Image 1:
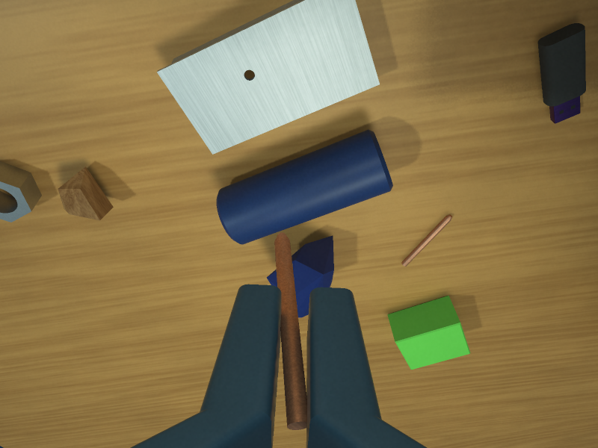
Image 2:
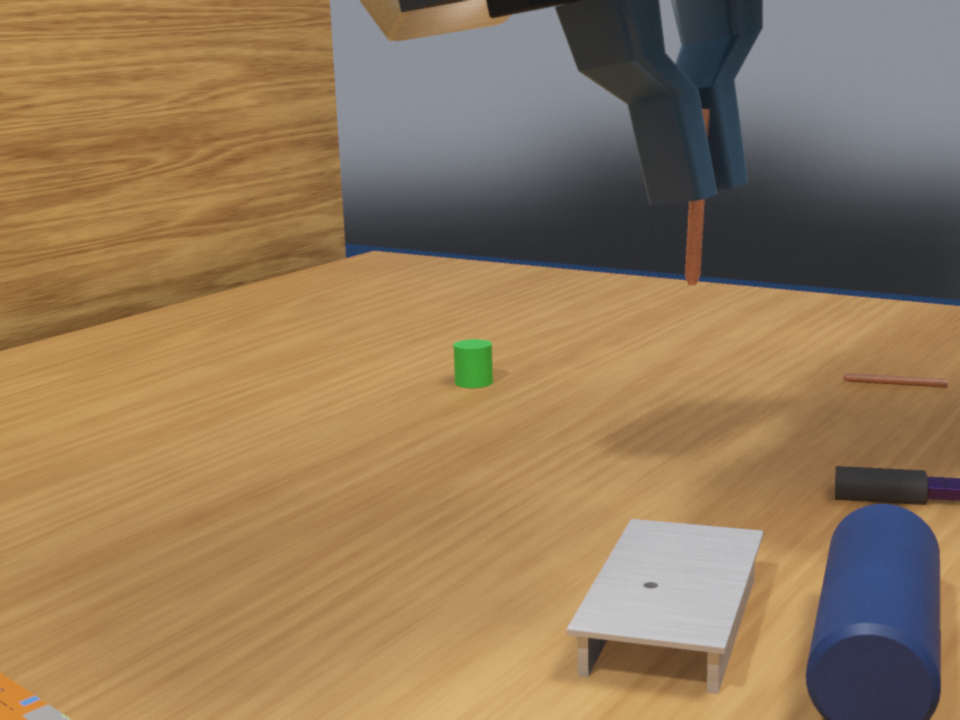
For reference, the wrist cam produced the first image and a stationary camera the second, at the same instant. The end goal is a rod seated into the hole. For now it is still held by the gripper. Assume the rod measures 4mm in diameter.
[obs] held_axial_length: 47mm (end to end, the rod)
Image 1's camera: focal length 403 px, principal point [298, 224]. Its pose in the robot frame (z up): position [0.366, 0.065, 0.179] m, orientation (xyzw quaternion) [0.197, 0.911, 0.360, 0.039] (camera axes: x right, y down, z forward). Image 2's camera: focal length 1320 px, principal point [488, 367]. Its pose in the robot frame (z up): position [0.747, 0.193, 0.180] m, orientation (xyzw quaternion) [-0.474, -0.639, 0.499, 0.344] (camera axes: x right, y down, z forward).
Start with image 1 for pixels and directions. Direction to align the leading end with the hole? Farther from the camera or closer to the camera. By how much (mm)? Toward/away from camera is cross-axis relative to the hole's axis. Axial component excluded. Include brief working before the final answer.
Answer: Image 1: leading end at [281, 235], hole at [249, 75]
Image 2: leading end at [692, 284], hole at [650, 585]
Let g be the gap along the axis, d the offset away from image 1's camera, and s the offset to the right in image 1
s ≈ 10.0 mm
In image 1 it looks 38.4 mm out along the axis: 0.38 g + 0.92 d - 0.07 s = 38.4
In image 2 it looks 81.5 mm out along the axis: 0.91 g - 0.26 d + 0.33 s = 81.5
Solving: g = 87.7 mm, d = 6.3 mm
Answer: 6.3 mm closer
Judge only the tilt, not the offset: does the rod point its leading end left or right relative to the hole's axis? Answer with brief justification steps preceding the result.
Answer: Leading end at [281, 235]
30 mm back along its center line: [290, 339]
If it were straight, that would be at [287, 336]
The difference has a component of 3.9 px right
At about 4.83 px/mm, that's 3.9 / 4.83 = 0.8 mm
Its tail end leans asin(0.8 / 30) = 2° that way, so its leading end points left
Answer: Left
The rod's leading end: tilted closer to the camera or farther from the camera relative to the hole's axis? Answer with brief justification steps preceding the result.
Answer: Leading end at [281, 235]
30 mm back along its center line: [290, 339]
If it were straight, that would be at [287, 336]
The difference has a component of 3.1 px farther from the camera
At about 2.67 px/mm, that's 3.1 / 2.67 = 1.2 mm
Its tail end leans asin(1.2 / 30) = 2° that way, so its leading end points closer to the camera
Answer: Closer
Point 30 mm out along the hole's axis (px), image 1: [247, 109]
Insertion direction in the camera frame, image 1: [-0.07, -0.67, 0.74]
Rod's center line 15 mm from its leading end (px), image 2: [695, 230]
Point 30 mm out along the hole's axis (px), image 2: [650, 488]
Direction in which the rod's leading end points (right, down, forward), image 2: [-0.01, 0.96, 0.27]
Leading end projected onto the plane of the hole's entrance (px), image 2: [689, 580]
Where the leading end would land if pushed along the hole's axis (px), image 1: [273, 91]
